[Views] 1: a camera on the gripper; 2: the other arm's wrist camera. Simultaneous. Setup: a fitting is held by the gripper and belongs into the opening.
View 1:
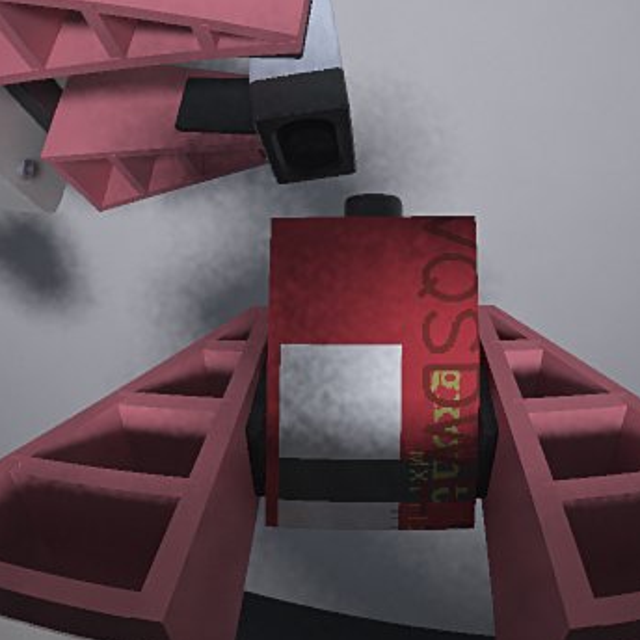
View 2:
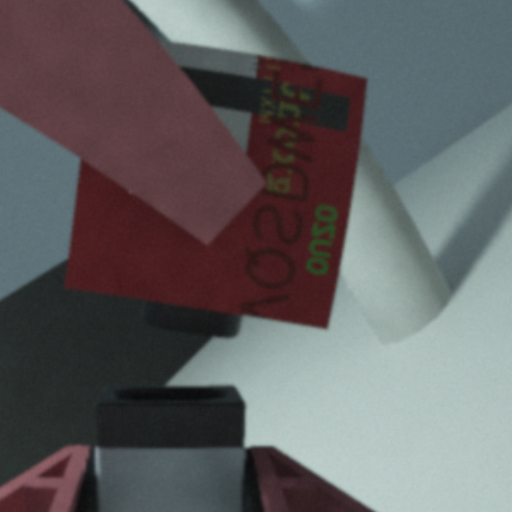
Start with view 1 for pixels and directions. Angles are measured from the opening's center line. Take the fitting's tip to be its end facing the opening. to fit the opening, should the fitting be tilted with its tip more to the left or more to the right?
left
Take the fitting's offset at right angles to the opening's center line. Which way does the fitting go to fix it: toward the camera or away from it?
Toward the camera, 3.7 mm.
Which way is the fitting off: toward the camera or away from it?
Away from the camera, 3.7 mm.
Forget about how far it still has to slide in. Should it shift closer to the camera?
Yes
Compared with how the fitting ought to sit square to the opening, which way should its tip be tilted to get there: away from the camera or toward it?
Away from the camera
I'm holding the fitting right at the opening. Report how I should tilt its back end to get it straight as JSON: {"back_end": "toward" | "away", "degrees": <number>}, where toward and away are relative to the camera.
{"back_end": "toward", "degrees": 10}
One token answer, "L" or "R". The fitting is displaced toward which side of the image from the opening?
R
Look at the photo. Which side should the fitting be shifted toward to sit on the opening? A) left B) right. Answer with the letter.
A
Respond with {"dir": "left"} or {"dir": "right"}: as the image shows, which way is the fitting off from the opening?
{"dir": "right"}
